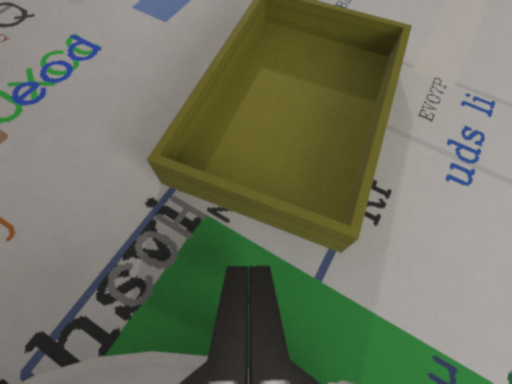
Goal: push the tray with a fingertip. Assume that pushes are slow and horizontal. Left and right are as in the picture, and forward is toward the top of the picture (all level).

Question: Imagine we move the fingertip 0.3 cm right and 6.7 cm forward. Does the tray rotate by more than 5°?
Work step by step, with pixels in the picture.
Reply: The push goes from [248, 283] to [256, 139].
In the picture, it goes mostly up.
The center of mass is at [294, 104]. Projected to the push's height, it's at [296, 95].
The push's line passes left of the center of mass.
Pushing up, left of the center of mass, turns it clockwise.
Answer: Yes.

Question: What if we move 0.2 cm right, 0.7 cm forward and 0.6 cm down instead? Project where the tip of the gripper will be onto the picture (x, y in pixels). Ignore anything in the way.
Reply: [254, 267]

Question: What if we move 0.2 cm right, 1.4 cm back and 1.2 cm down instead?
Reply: [253, 325]
